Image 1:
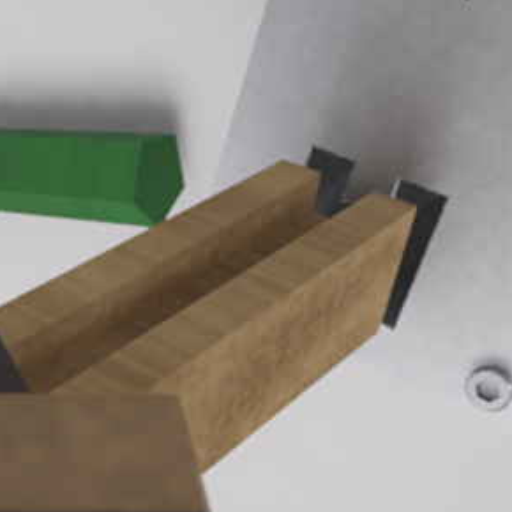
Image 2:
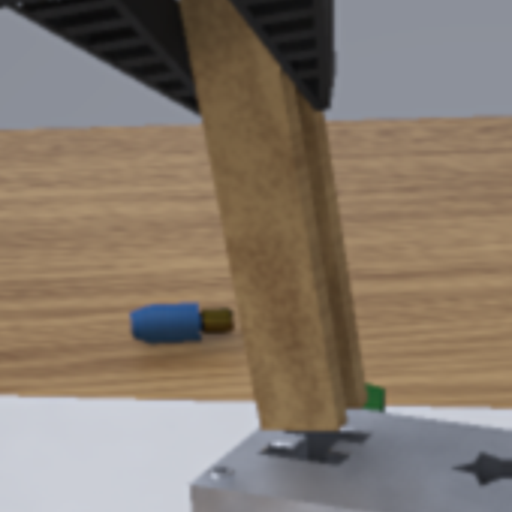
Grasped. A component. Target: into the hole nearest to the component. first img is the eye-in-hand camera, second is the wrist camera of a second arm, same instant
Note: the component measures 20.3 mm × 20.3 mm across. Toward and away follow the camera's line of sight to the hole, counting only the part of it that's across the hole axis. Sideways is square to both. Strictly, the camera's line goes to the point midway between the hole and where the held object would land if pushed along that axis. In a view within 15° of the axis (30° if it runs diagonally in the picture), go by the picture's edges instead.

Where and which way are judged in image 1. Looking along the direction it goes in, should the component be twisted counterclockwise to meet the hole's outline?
No.
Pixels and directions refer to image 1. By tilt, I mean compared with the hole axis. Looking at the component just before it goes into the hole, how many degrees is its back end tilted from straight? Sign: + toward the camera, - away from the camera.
-5°
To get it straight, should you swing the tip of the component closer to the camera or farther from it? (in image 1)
farther
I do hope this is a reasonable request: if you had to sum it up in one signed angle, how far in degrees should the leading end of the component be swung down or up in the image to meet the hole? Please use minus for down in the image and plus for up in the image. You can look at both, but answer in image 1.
-5°
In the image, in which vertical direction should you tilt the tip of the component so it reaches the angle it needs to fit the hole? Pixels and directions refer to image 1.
Down
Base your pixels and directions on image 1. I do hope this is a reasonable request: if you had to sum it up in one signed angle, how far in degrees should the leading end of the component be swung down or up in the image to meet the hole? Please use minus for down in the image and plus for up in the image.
-5°
